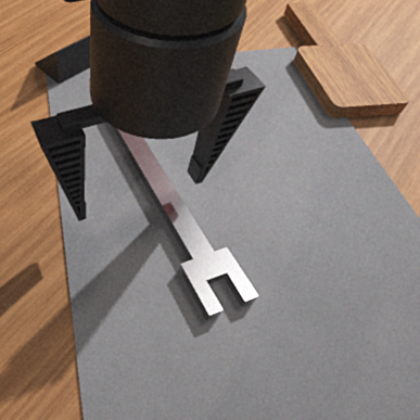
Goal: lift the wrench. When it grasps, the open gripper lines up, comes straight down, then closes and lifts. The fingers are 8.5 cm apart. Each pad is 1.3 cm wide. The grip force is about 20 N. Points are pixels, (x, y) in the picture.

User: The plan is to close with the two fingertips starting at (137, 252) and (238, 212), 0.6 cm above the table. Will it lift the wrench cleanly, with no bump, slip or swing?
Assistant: Yes
